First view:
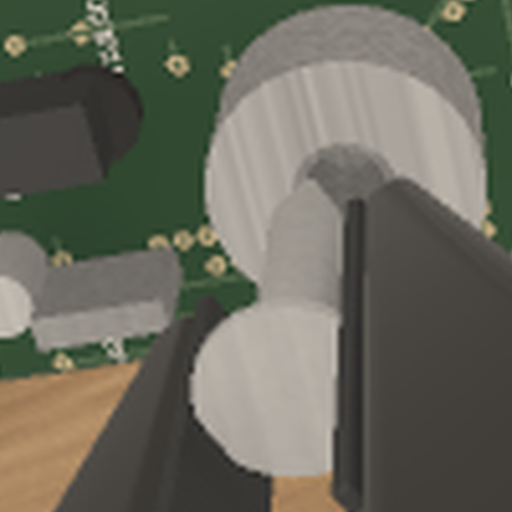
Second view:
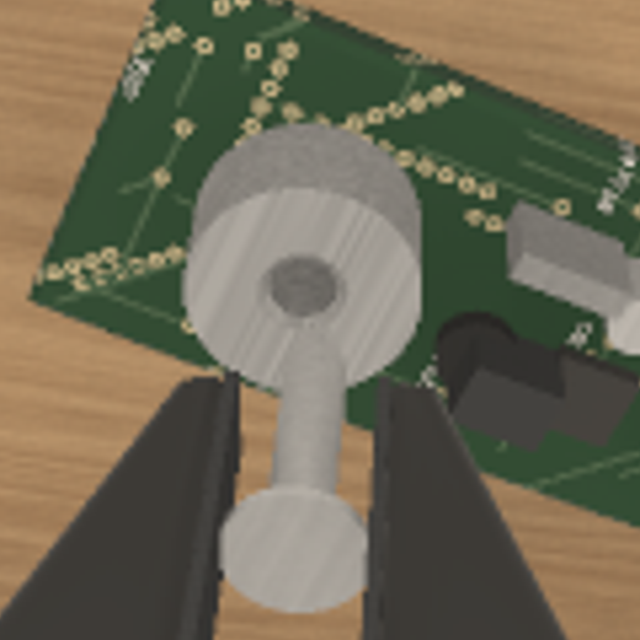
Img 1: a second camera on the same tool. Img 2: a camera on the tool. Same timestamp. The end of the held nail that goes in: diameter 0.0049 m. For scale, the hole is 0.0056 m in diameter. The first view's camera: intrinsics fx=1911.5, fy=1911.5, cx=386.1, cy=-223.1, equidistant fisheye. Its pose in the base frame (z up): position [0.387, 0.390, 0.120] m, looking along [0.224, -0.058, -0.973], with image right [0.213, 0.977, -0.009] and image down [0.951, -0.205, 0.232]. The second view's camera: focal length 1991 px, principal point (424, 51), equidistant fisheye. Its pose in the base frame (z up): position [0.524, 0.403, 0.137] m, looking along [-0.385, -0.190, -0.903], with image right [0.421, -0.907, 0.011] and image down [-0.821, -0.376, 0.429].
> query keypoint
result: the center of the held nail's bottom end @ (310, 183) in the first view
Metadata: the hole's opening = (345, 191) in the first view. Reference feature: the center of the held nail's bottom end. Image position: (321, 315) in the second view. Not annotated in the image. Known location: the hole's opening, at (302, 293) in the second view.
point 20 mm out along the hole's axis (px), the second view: (291, 442)
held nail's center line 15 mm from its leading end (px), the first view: (301, 279)
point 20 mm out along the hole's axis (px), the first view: (335, 337)
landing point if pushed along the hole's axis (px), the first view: (310, 182)
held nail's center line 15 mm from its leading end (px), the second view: (309, 429)

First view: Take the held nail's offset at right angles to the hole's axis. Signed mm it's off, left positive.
2 mm

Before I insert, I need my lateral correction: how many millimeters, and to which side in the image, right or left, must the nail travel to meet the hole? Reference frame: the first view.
2 mm, right
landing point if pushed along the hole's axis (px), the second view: (321, 314)

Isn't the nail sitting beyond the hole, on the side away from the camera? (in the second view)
Yes

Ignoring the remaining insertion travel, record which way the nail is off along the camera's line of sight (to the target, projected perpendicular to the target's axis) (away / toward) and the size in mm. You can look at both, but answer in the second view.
Away, 2 mm

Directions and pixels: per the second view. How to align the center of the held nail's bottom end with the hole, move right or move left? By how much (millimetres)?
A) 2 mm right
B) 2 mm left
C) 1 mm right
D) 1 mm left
B

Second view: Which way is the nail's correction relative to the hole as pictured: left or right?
Left
